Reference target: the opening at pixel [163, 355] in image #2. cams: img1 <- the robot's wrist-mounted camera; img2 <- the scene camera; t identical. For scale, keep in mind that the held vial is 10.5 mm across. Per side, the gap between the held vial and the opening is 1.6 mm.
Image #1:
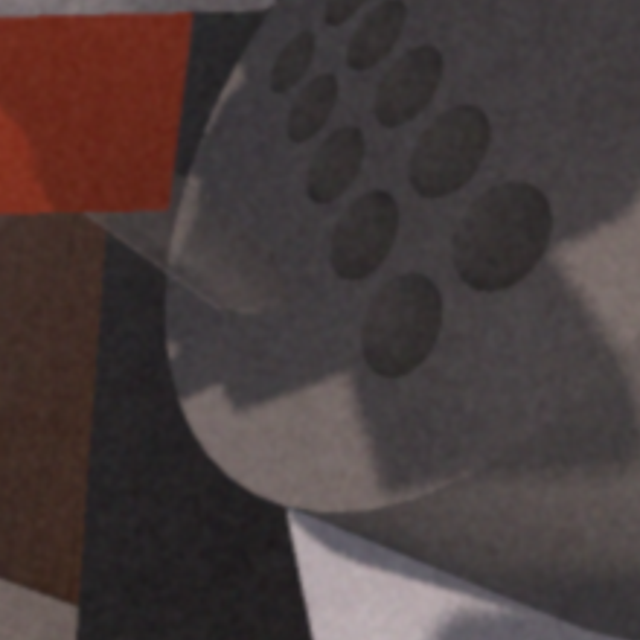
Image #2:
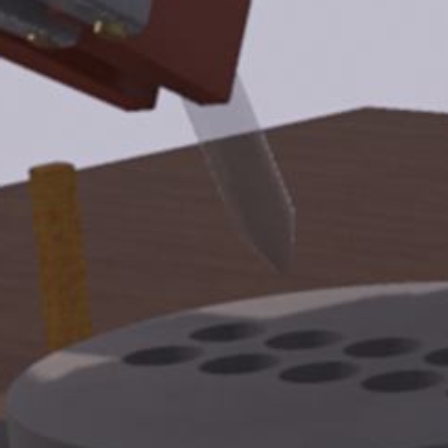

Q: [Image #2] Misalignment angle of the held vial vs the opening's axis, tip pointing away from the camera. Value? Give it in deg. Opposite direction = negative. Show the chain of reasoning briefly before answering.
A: If it were straight, the held vial would be seen about 78° from end-on
It's seen about 71° from end-on
Its back end leans 78 - 71 = 7° towards the camera, so its tip points away from the camera
Answer: 7
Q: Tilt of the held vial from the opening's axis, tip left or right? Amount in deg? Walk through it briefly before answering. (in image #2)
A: Tip at (285, 269)
30 mm back along its center line: (222, 117)
If it were straight, that would be at (270, 102)
The difference has a component of 49.5 px left
At about 5.89 px/mm, that's 49.5 / 5.89 = 8.4 mm
Its back end leans asin(8.4 / 30) = 16° that way, so its tip points right
Answer: Right, 16 degrees
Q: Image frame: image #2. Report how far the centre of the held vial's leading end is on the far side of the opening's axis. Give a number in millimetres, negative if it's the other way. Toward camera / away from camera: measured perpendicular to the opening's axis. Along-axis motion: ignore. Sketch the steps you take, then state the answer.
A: Image #2: tip at (285, 269), opening at (163, 355)
Image #1: tip at (281, 305), opening at (499, 235)
Let g be the gap along the axis, d the offset away from image #2's camera, and s the offset to the right in image #2
s ≈ 21.9 mm
In image #2 it looks 12.9 mm out along the axis: 0.97 g + 0.23 d - 0.01 s = 12.9
In image #1 it looks 21.8 mm across the axis (down is positive): 0.95 d + 0.31 s = 21.8
Solving: g = 9.8 mm, d = 15.8 mm
Answer: 15.8
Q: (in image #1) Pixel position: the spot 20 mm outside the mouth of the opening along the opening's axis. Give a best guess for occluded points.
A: (359, 162)
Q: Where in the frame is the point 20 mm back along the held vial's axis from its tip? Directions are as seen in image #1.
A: (185, 234)
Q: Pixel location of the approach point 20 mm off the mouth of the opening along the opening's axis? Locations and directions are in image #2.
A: (151, 240)
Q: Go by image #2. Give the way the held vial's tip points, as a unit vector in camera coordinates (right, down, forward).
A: [0.28, 0.88, 0.38]
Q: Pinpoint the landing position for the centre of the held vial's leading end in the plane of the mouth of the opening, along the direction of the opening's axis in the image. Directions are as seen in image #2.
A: (289, 322)
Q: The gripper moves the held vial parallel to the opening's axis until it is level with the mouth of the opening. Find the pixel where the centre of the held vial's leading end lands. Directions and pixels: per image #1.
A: (339, 333)
